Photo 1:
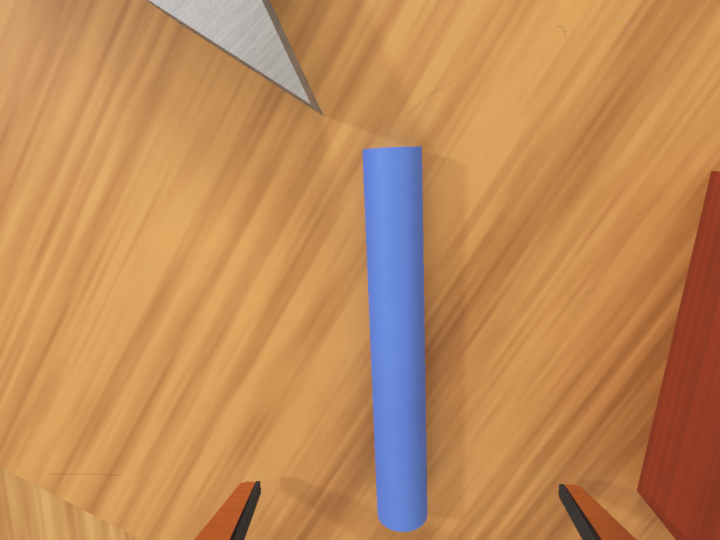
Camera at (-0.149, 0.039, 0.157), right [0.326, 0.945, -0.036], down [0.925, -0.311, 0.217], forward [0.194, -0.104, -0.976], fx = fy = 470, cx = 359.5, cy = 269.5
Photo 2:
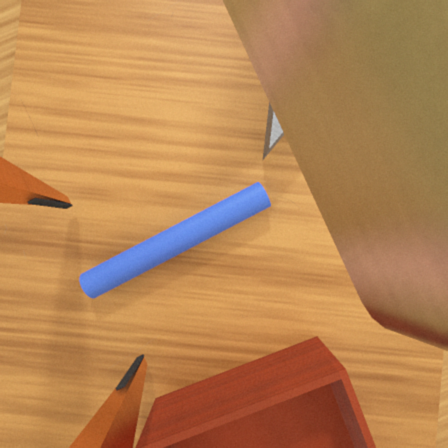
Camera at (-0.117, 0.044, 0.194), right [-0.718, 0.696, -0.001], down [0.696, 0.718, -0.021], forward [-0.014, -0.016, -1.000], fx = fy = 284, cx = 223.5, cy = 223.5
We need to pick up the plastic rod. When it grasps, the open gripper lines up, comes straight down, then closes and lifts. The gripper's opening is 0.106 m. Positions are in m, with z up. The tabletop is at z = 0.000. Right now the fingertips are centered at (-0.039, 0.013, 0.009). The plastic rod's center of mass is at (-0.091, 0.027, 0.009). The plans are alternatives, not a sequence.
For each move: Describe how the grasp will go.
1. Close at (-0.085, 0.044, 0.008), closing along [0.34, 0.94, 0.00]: It's held firmly, and lifts cleanly.
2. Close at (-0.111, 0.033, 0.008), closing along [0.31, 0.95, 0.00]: It's held firmly, and lifts cleanly.
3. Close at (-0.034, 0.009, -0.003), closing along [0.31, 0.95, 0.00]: A finger hits the table on the way in.
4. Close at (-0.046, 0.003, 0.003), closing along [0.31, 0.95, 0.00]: It's held firmly, and lifts cleanly.
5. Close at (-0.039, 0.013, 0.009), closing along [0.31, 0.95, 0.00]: It's held firmly, and lifts cleanly.
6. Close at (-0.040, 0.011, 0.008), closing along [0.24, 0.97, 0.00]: It's held firmly, and lifts cleanly.
